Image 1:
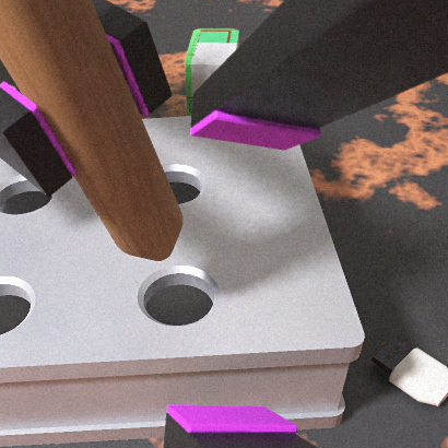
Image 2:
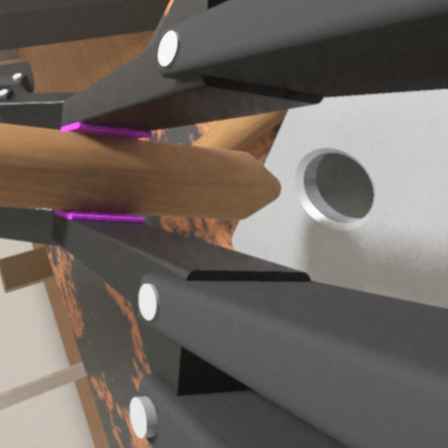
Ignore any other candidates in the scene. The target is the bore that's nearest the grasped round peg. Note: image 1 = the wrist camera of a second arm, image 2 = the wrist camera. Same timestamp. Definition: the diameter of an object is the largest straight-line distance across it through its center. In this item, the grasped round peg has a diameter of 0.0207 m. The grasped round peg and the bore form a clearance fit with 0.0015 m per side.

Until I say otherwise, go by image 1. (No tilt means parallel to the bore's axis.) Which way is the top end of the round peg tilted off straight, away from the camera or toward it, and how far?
Toward the camera, 11 degrees

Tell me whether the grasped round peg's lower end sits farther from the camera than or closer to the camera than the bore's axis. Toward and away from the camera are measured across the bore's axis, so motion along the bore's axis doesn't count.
Closer

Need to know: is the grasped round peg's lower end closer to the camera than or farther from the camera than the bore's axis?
Closer

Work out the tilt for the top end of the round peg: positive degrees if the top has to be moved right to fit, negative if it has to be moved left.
+13°

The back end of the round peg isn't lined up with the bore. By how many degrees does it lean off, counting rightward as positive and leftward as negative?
-13°
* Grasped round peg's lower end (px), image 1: (160, 250)
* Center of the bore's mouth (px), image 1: (178, 294)
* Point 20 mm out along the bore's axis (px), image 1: (175, 250)
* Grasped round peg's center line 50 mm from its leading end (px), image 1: (97, 129)
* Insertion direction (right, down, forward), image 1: [0.05, 0.72, 0.69]
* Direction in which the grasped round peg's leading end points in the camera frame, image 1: [0.27, 0.54, 0.80]
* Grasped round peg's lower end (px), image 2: (270, 188)
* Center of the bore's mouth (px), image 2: (331, 189)
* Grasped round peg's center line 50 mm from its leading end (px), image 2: (123, 175)
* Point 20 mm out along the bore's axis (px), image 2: (284, 203)
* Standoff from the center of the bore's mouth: 23.8 mm
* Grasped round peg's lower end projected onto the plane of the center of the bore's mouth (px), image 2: (328, 172)
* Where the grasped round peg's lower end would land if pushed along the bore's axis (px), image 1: (165, 303)
